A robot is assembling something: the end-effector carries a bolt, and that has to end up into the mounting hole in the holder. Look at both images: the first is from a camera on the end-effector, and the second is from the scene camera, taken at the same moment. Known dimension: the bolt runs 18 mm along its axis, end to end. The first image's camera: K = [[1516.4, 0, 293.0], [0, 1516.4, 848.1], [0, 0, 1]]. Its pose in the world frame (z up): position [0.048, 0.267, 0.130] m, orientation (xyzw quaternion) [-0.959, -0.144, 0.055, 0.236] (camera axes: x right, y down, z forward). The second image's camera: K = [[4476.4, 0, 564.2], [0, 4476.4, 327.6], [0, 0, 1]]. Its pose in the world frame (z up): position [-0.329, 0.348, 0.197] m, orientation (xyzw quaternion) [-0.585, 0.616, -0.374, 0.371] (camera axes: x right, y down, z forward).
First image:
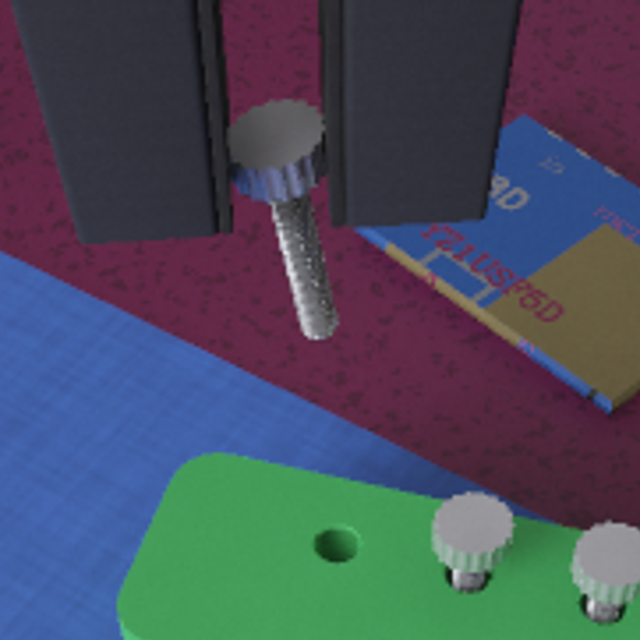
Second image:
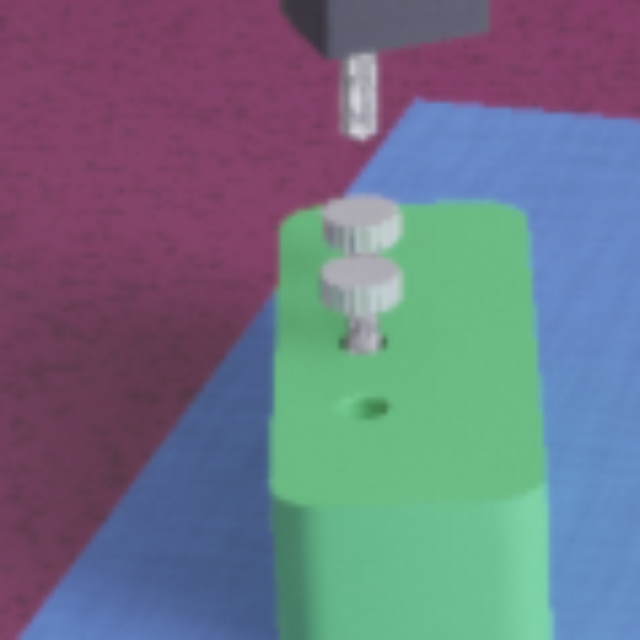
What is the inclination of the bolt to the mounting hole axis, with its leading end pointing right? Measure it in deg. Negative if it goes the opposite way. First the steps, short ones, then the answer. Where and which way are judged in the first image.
Leading end at [320, 326]
10 mm back along its center line: [295, 223]
If it were straight, that would be at [317, 221]
The difference has a component of 21.6 px left
At about 13.66 px/mm, that's 21.6 / 13.66 = 1.6 mm
Its tail end leans asin(1.6 / 10) = 9° that way, so its leading end points right
Final answer: 9

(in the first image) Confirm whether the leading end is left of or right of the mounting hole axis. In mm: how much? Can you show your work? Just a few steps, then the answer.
Leading end at [320, 326], mounting hole at [337, 543]
Gap along the axis ≈ 27.0 mm
Pushed straight in, it lands at [326, 547]
Its miss has a component of 10.6 px left
Scale that way ≈ 10.56 px/mm
Offset = 10.6 / 10.56 = 1.0 mm
Final answer: 1.0 mm left
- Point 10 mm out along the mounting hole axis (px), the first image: [336, 471]
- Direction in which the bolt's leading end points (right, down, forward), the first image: [0.20, 0.45, 0.87]
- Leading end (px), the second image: [358, 129]
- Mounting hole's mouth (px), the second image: [362, 407]
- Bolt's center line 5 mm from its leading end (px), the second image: [358, 79]
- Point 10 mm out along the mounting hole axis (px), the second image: [358, 305]
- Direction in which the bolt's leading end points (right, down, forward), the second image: [-0.04, 0.82, 0.57]
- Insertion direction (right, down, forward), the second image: [0.02, 0.90, 0.44]
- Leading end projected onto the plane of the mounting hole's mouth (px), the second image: [370, 411]

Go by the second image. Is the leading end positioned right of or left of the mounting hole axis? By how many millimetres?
0.7 mm right

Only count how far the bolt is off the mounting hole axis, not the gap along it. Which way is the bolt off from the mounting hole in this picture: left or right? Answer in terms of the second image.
right
